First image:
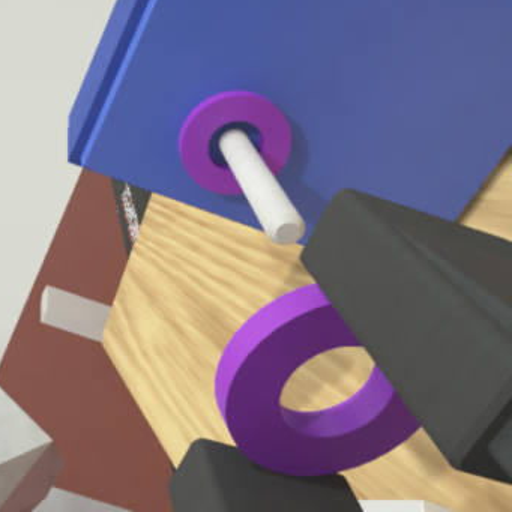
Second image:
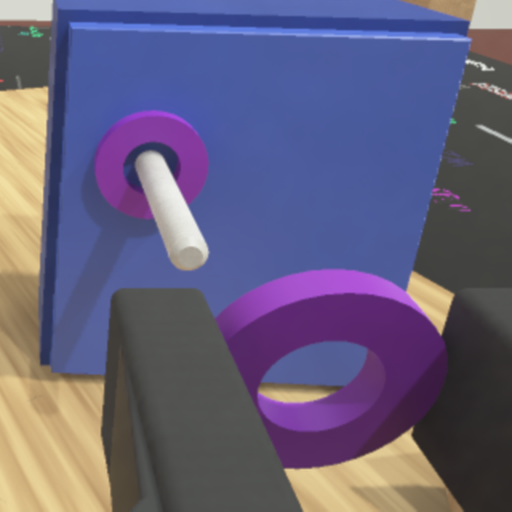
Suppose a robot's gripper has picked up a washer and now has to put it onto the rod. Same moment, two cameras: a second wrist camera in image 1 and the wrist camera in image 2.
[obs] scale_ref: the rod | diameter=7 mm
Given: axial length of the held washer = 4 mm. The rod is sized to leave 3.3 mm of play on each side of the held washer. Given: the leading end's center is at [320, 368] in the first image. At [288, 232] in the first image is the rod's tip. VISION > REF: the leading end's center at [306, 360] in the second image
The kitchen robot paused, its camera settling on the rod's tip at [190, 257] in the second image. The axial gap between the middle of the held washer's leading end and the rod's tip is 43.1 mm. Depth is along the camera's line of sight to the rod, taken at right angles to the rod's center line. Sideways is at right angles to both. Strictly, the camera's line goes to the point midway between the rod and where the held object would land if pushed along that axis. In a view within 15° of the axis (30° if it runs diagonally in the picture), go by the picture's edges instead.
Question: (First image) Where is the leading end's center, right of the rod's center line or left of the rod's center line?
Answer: left

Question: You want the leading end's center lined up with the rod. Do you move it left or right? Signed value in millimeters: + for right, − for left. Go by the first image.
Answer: 5.4

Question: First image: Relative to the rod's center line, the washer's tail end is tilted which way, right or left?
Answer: right

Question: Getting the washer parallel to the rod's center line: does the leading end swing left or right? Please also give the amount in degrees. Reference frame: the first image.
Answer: right, 6.8°

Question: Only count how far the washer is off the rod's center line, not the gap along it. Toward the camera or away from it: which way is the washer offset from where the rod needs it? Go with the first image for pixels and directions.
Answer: Toward
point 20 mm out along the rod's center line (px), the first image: [327, 297]
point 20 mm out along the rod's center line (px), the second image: [219, 324]
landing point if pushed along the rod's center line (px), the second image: [211, 198]
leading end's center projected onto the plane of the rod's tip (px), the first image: [236, 202]

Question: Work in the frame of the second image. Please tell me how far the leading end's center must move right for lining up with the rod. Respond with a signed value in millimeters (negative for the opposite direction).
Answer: -7.8

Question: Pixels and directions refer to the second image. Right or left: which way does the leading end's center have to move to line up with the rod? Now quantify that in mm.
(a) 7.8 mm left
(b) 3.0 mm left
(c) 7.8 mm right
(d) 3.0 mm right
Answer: a
